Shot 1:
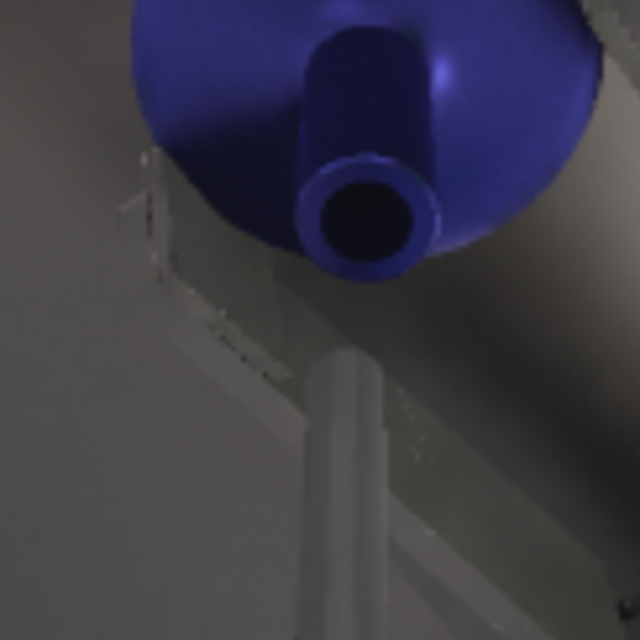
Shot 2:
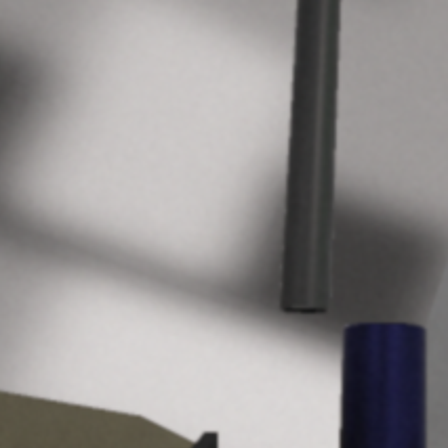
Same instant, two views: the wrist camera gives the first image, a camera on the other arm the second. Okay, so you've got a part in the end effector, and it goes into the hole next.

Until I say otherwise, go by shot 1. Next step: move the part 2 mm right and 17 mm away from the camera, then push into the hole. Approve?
No. That move goes the wrong way. Shift the part 2 mm right and 17 mm toward the camera. Then push it straight in.
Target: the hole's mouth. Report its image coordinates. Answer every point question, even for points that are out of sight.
(366,222)
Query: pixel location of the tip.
(345,380)
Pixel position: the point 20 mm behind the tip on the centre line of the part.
(343,505)
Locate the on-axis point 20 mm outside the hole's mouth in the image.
(366,337)
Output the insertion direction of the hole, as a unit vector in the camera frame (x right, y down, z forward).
[0.02, -0.52, 0.85]
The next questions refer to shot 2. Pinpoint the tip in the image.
(304,310)
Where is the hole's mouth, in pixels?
(384,326)
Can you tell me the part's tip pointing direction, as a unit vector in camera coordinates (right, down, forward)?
[-0.01, 0.95, -0.31]
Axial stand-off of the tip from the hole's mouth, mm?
1 mm
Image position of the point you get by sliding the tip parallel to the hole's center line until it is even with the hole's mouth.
(304,315)
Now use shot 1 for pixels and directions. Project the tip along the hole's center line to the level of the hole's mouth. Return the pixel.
(345,376)
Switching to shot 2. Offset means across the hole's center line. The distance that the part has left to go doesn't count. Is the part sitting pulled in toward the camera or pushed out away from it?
Pulled in toward the camera, 13 mm.
